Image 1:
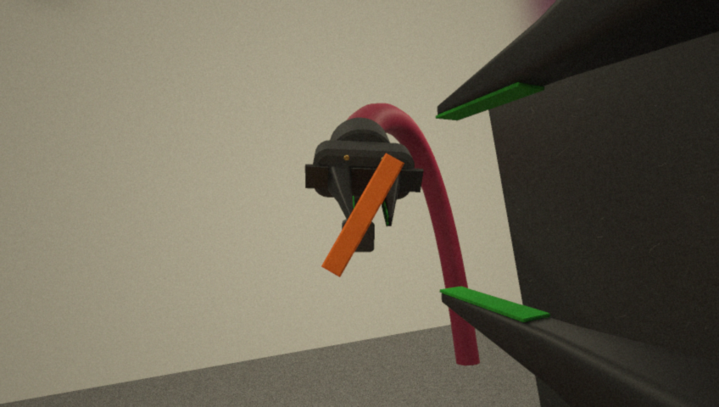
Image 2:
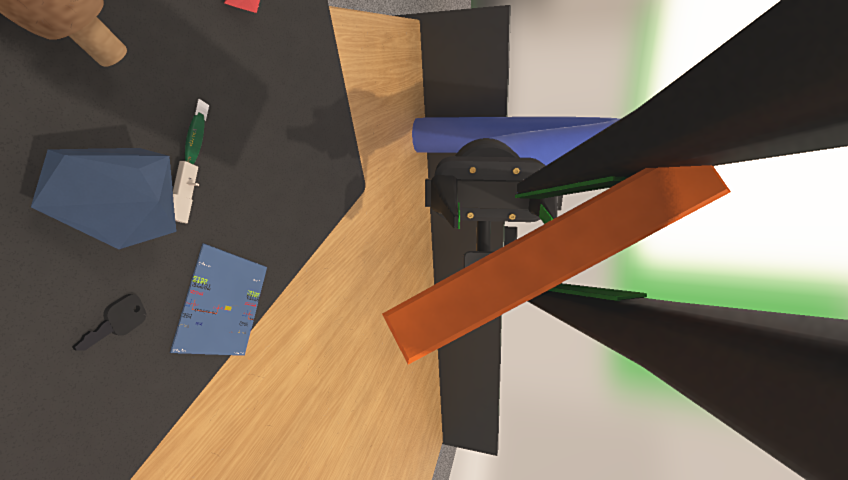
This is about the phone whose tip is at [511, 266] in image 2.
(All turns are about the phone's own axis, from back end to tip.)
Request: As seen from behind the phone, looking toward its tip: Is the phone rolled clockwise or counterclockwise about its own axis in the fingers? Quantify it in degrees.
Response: counterclockwise, 28°

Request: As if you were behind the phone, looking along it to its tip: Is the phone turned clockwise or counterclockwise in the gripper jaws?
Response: counterclockwise
